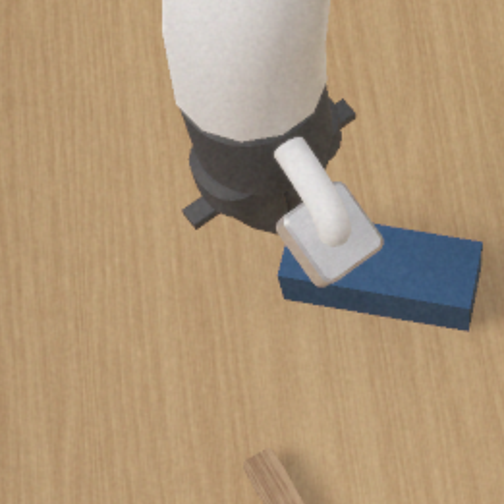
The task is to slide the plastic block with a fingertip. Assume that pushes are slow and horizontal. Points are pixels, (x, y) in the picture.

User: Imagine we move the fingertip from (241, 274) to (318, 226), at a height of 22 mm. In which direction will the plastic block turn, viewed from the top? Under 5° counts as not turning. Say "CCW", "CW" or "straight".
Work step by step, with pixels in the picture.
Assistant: In the picture, it goes mostly right.
The center of mass is at (381, 271).
The push's line passes above the center of mass.
Pushing right, above the center of mass, turns it clockwise.
Answer: CW
